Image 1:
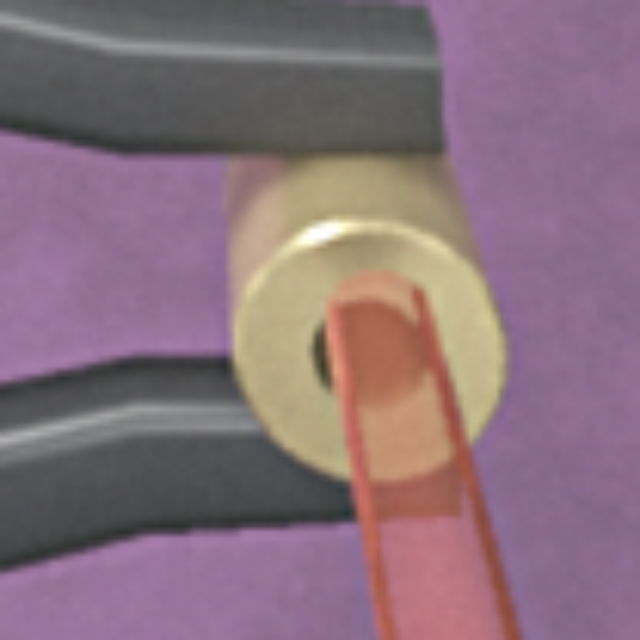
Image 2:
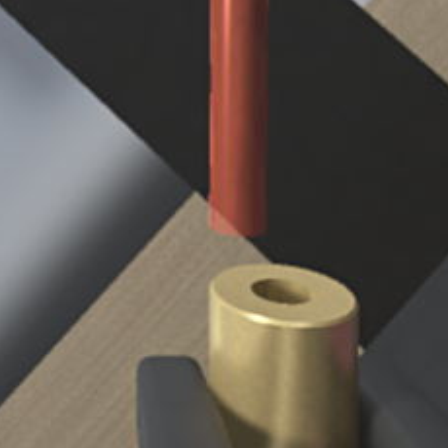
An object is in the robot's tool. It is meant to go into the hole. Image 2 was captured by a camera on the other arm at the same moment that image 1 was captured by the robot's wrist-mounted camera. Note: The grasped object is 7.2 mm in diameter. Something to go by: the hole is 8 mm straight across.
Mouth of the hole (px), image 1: [370, 355]
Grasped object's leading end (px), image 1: [380, 321]
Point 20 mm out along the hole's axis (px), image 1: [394, 490]
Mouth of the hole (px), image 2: [282, 291]
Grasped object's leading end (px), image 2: [237, 227]
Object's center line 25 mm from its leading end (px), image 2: [238, 39]
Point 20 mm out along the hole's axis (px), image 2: [282, 141]
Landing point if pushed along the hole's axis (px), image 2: [237, 290]
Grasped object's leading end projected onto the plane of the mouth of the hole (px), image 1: [370, 272]

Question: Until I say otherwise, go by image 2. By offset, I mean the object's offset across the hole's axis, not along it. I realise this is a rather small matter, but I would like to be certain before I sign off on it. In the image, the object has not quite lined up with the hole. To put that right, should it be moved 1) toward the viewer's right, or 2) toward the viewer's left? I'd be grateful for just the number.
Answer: 1

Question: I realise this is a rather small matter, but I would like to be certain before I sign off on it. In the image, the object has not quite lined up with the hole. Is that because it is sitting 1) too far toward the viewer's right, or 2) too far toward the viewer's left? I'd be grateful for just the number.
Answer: 2

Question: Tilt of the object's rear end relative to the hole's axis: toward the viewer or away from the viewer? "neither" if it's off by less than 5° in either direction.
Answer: neither

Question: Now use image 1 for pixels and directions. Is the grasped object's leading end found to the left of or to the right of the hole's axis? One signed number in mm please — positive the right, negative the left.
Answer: 1

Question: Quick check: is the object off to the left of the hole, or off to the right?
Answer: It's off to the right.
